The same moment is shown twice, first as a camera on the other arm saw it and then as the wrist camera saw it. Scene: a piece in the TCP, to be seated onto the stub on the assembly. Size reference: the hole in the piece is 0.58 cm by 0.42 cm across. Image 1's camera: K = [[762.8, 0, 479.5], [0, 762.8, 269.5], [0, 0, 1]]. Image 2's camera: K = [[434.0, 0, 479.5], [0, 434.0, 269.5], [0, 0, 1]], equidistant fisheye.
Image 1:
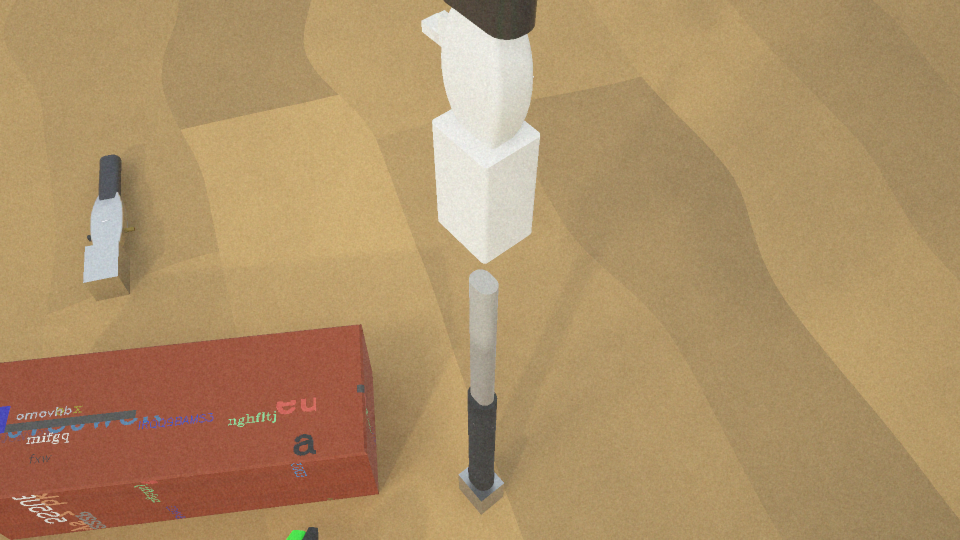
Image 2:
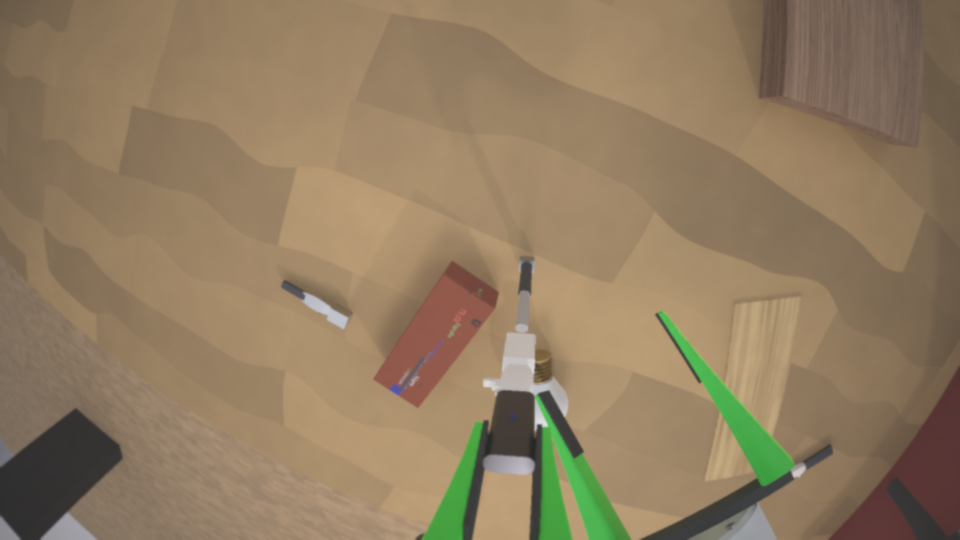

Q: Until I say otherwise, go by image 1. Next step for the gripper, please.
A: It's lined up and straight, so guide it straight on.
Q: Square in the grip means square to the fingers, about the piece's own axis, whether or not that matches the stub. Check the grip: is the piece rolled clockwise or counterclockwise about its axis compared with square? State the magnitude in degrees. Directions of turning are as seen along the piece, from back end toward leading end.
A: 0 deg
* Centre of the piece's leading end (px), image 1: [484, 227]
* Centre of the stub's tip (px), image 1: [483, 281]
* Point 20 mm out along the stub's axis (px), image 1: [484, 199]
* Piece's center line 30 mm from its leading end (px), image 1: [486, 61]
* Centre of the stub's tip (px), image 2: [521, 328]
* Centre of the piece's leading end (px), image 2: [520, 343]
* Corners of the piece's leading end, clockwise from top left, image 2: [506, 331], [535, 333], [533, 355], [505, 353]
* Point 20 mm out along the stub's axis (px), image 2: [519, 351]
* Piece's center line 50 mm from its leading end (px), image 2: [513, 423]
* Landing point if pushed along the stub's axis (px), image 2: [521, 328]
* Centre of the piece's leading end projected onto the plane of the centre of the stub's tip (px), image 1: [483, 281]
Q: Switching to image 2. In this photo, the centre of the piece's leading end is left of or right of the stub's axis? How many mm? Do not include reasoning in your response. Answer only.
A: 0.0 mm
